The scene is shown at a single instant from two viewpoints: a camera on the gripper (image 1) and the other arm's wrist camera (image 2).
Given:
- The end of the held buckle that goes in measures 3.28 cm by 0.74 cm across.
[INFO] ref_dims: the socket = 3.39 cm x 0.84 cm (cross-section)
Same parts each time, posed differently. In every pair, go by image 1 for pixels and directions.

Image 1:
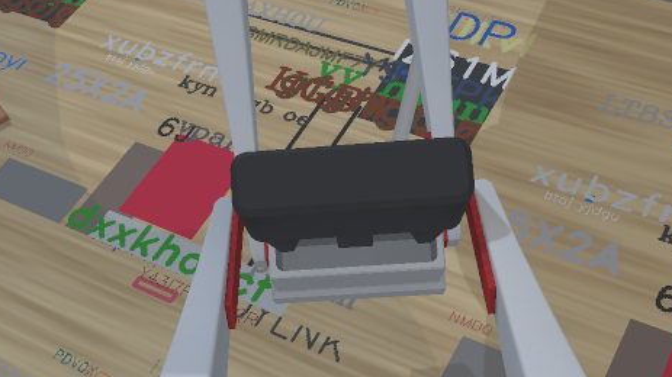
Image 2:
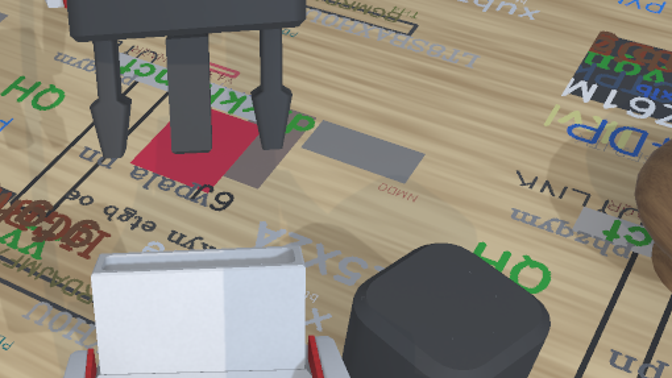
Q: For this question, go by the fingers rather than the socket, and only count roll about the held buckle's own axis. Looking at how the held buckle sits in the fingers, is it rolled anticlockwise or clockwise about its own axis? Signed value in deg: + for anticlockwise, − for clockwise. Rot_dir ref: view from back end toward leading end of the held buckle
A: 0.0
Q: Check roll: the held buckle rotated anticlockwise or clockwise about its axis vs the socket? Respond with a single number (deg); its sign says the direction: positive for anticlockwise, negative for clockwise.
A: 0.0
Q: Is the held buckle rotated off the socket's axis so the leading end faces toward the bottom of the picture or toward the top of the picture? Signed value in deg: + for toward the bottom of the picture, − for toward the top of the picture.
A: 0.0
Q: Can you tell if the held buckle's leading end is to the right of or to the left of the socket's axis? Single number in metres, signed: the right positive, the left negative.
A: 0.000
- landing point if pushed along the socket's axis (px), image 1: (355, 246)
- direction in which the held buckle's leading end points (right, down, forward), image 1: [0.10, 0.20, 0.97]

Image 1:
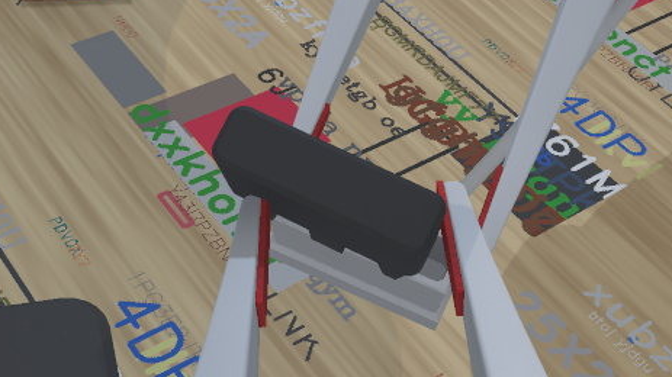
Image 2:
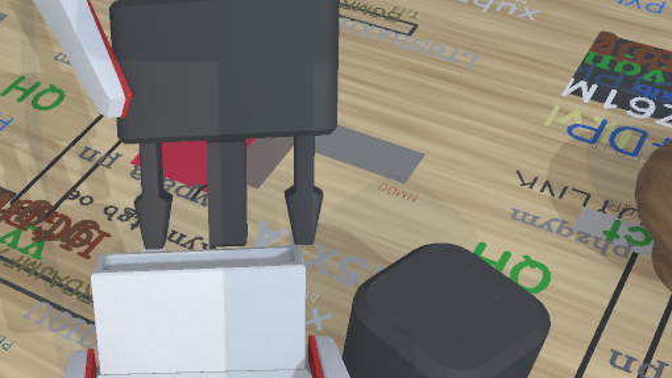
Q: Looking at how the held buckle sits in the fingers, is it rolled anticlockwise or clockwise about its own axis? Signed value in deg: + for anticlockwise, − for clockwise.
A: -29.9
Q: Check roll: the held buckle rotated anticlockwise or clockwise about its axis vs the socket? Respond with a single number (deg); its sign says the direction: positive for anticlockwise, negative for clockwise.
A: -2.1
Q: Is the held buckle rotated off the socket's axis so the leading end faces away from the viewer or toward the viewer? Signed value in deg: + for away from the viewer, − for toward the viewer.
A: +4.1
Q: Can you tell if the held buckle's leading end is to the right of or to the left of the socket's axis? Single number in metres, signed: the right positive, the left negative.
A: -0.006
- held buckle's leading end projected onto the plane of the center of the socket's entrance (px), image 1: (335, 232)
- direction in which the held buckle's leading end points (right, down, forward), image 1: [0.10, 0.20, 0.97]

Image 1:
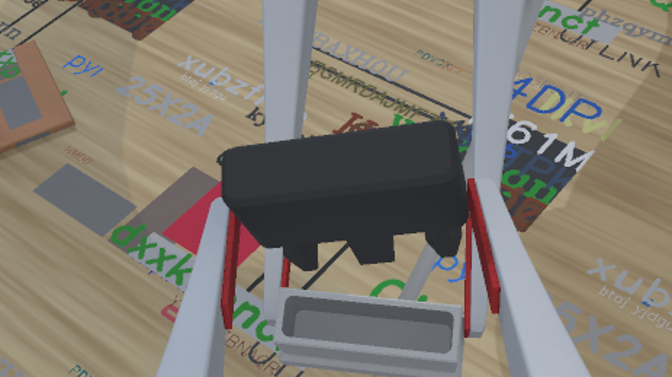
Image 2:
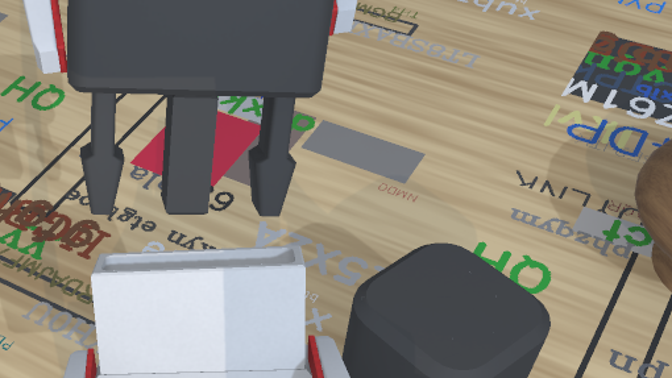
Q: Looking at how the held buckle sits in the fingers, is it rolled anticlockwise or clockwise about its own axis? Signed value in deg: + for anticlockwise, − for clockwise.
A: -0.7
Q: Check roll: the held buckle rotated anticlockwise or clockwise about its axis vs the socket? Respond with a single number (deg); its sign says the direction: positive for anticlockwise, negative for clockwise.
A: +9.8
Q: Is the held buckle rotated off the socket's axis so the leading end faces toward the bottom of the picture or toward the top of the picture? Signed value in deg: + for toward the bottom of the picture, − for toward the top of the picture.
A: +5.7
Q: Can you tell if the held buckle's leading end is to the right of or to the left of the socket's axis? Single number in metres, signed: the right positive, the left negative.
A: +0.003
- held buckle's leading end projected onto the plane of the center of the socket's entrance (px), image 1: (379, 260)
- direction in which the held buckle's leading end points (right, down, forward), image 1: [0.26, 0.33, 0.91]

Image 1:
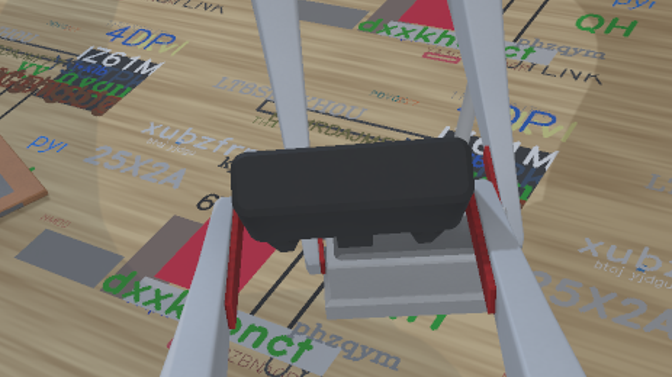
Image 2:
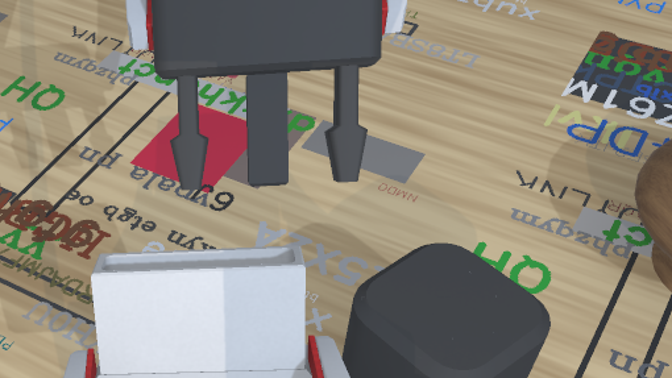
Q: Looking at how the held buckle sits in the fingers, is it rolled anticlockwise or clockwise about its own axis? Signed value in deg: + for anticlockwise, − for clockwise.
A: 0.0
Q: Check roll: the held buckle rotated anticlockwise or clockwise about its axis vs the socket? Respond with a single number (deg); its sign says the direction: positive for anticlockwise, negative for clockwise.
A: +0.7
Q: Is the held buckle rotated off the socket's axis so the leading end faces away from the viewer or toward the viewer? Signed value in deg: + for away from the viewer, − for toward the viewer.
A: +11.0
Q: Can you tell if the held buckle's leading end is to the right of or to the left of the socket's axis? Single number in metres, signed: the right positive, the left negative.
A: -0.012
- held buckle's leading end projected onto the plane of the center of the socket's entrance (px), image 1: (355, 251)
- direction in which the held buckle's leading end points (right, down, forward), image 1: [0.10, 0.20, 0.97]

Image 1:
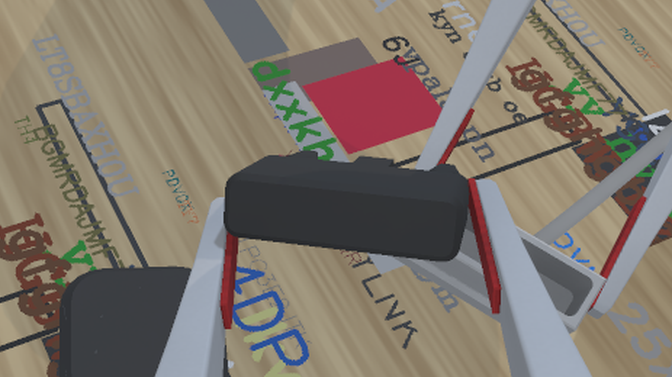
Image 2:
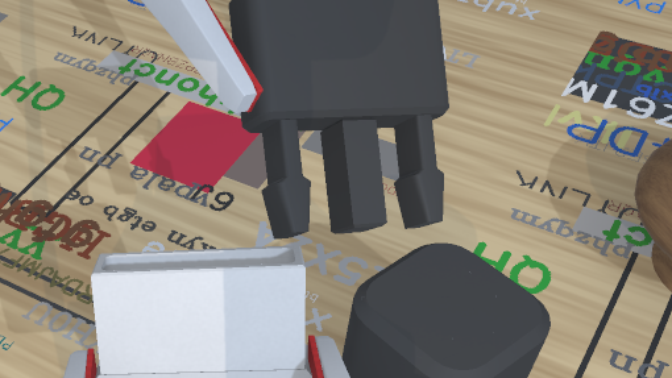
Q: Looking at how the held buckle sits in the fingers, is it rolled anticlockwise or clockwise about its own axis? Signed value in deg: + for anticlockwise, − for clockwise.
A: -8.5
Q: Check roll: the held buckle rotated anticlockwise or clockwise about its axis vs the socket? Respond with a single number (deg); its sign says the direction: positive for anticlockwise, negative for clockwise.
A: +25.3
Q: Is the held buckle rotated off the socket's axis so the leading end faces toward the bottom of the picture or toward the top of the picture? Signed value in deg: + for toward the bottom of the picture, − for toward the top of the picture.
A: -22.7
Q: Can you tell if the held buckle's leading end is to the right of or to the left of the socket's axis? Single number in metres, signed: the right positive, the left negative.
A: -0.024
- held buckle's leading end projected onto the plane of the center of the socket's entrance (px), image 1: (375, 180)
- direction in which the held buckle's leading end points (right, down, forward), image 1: [0.24, -0.20, 0.95]
